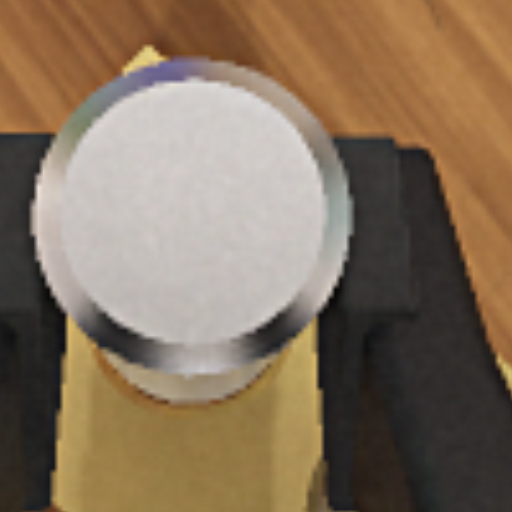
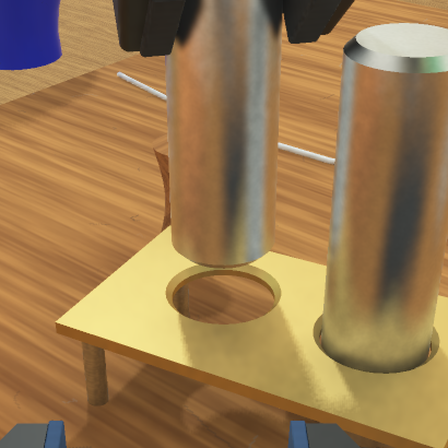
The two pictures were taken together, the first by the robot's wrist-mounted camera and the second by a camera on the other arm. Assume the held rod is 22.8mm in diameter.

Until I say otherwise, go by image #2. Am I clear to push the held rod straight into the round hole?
Yes. It's lined up and straight, so slide it straight in.
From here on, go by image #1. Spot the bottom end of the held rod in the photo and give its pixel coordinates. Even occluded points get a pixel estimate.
(190, 304)
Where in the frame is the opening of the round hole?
(191, 310)
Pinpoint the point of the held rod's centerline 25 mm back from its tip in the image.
(191, 286)
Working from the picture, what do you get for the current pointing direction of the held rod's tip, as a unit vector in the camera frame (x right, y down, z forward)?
[-0.02, 0.22, 0.97]
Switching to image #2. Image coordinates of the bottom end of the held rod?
(223, 246)
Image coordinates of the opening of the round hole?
(223, 291)
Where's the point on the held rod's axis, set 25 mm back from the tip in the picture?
(223, 141)
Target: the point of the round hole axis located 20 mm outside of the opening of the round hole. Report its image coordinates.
(223, 213)
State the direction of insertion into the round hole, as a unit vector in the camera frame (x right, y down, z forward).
[0.02, 0.83, 0.56]
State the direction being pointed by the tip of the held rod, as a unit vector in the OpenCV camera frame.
[0.02, 0.83, 0.55]
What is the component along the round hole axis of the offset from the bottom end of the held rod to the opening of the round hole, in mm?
11.7
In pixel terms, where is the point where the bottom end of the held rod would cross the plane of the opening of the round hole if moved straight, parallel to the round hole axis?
(222, 291)
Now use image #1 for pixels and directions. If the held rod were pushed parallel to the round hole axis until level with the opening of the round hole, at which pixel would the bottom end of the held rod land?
(190, 311)
